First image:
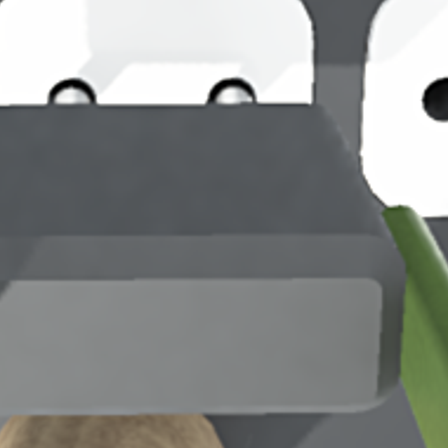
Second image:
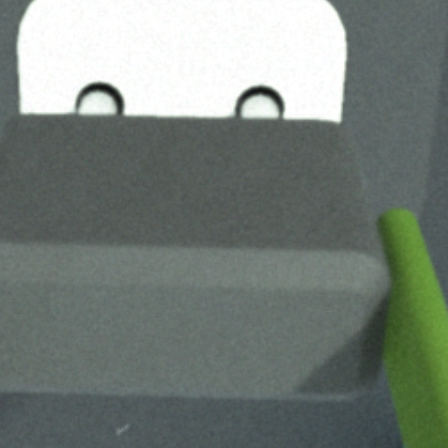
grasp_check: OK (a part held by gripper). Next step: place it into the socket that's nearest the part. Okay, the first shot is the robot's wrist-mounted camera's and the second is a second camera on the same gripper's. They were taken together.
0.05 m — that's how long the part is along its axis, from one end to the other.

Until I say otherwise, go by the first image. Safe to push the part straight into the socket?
Yes. It's lined up and straight, so push it straight in.
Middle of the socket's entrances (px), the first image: (151, 101)
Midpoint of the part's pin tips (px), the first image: (152, 104)
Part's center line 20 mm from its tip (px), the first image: (154, 175)
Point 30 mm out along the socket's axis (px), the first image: (154, 215)
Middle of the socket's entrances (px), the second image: (179, 106)
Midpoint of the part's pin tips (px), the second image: (178, 109)
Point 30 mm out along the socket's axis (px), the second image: (174, 224)
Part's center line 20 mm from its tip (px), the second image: (175, 183)
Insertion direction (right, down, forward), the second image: [0.04, -0.49, 0.87]
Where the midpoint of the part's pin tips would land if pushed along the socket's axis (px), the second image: (178, 106)
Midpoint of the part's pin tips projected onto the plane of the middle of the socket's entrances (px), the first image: (152, 101)
